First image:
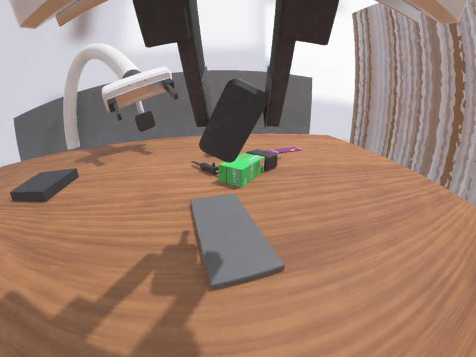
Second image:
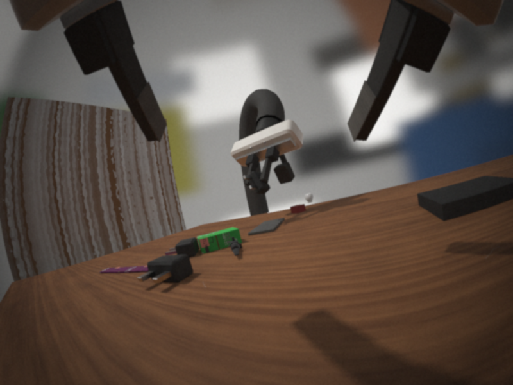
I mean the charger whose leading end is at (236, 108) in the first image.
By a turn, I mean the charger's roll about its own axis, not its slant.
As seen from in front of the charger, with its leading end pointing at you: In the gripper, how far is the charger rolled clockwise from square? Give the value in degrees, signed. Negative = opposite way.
-27.1

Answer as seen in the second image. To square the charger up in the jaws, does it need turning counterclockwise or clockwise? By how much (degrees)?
27.1 deg clockwise
